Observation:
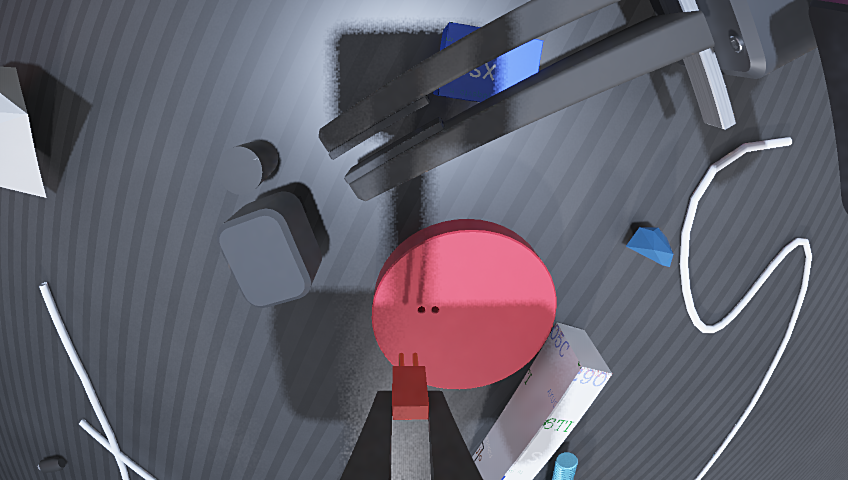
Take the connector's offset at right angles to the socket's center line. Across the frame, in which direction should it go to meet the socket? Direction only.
right
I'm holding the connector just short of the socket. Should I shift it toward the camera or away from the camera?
I should shift it toward the camera.
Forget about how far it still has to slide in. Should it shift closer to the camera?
Yes
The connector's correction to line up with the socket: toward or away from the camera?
Toward
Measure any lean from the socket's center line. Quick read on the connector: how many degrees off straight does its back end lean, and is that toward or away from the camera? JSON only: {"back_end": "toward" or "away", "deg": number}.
{"back_end": "toward", "deg": 4}
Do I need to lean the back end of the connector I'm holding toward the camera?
No.
